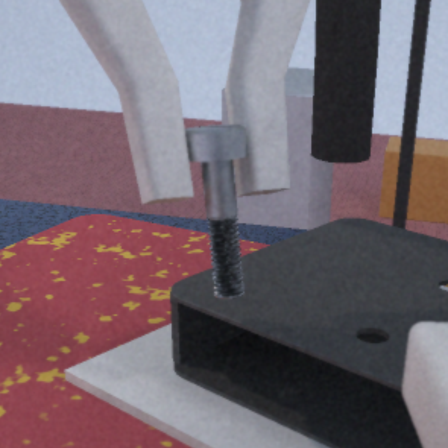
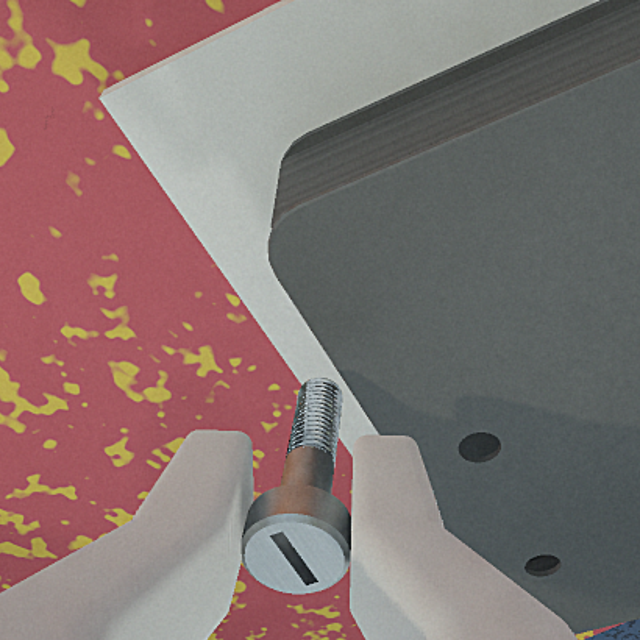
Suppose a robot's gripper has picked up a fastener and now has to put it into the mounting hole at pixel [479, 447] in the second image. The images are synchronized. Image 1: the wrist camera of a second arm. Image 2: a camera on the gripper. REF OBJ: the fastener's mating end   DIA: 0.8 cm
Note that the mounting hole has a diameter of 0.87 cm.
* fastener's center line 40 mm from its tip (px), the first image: (213, 133)
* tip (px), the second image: (321, 395)

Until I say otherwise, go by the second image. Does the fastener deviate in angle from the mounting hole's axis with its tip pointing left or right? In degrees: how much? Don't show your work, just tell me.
right, 2 deg
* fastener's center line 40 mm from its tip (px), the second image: (295, 552)
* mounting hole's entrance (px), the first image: (372, 335)
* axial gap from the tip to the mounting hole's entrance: 7.8 mm
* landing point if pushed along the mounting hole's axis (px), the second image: (322, 367)

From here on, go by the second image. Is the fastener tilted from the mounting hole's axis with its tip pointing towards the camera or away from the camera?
away

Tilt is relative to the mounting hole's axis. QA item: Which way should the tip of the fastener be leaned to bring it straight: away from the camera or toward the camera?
The tip should be leaned 9° toward the camera.

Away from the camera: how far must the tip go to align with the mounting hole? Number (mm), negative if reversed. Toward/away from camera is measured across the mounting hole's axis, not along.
22.6

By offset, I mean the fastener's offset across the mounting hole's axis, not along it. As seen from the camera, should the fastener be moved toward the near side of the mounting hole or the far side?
far
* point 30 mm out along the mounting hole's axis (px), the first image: (383, 222)
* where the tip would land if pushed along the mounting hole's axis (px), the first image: (229, 322)
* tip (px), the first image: (229, 294)
